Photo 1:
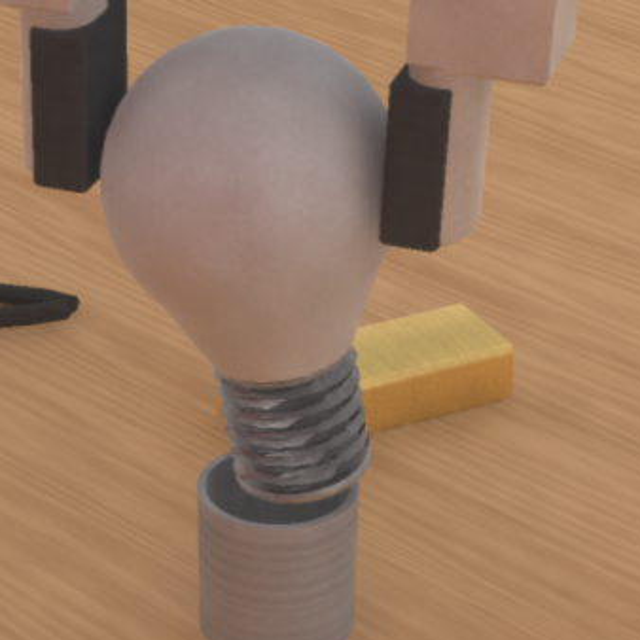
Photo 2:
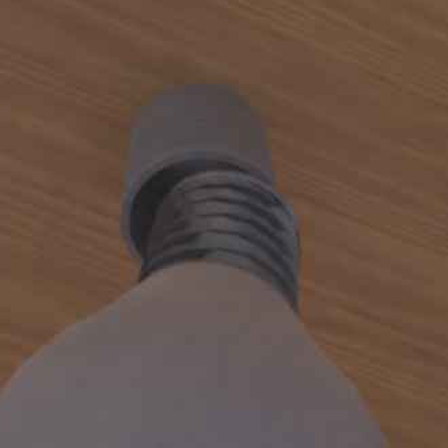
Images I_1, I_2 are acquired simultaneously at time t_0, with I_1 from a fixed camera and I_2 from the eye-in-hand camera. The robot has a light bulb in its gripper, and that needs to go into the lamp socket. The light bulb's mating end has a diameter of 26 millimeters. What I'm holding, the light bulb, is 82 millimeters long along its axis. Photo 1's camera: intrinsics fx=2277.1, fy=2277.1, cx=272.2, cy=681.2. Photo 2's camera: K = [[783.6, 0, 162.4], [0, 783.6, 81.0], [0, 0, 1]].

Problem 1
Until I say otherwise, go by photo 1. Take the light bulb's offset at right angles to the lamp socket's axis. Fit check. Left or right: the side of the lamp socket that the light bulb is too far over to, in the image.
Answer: Right
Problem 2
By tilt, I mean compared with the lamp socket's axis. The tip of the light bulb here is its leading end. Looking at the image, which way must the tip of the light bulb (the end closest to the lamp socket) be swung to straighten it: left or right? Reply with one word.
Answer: left
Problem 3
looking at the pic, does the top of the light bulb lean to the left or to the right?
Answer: left
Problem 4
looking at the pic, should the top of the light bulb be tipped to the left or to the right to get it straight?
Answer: right
